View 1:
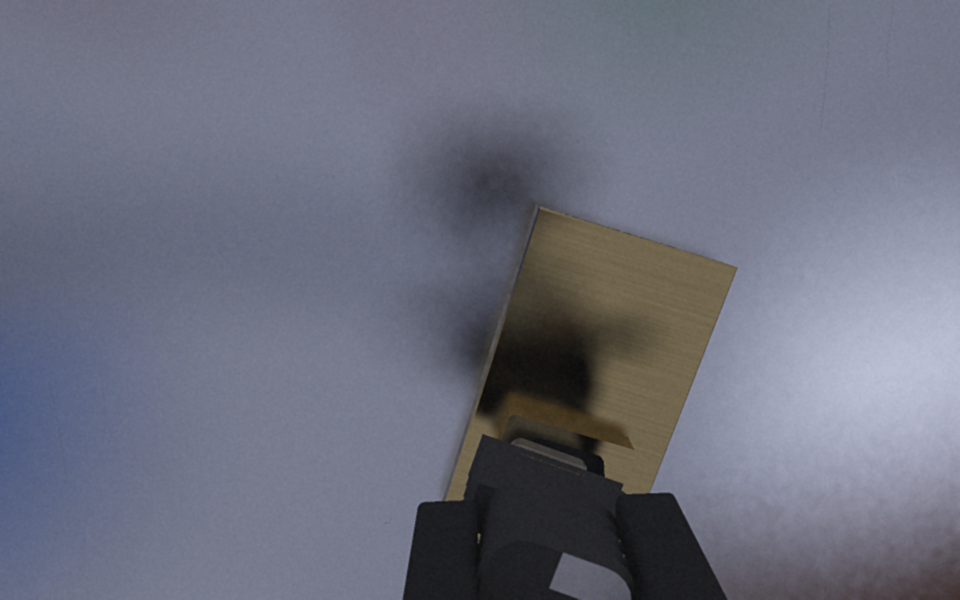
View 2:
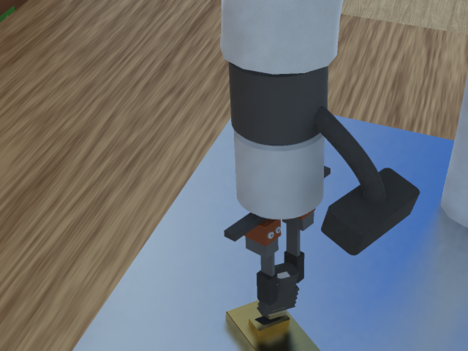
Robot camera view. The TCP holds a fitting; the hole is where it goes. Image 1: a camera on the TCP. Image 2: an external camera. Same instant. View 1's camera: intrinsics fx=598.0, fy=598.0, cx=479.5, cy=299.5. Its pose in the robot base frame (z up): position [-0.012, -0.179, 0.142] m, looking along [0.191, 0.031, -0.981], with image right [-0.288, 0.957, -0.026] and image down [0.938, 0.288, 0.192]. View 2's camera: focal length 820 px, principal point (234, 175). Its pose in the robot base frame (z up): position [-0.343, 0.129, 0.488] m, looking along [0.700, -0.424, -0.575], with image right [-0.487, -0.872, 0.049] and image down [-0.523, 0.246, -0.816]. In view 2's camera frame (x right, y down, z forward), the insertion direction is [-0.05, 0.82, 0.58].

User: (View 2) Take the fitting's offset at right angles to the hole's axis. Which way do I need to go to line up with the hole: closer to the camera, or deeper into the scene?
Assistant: Closer to the camera.
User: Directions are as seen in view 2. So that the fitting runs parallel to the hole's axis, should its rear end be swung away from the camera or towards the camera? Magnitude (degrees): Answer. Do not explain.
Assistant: towards, 1°
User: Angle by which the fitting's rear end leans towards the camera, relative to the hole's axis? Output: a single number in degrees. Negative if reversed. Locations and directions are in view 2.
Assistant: -1
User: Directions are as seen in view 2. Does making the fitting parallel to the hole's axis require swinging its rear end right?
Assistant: no
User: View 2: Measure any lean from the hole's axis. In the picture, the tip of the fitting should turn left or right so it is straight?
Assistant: right
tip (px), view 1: (544, 465)
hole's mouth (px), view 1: (562, 465)
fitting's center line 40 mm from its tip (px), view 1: (551, 574)
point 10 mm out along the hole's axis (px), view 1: (568, 487)
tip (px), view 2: (274, 313)
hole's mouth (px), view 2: (269, 318)
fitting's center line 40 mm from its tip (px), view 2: (282, 276)
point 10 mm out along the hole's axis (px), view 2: (270, 309)
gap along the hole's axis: 3 mm
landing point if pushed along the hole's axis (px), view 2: (274, 316)
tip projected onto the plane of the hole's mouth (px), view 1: (543, 458)
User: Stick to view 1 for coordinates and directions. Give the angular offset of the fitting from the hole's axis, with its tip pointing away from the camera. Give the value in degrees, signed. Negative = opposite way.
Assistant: 4
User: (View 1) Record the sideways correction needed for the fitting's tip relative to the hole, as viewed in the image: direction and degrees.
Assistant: Left, 2°
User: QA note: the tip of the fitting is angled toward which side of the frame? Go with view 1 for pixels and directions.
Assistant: Right
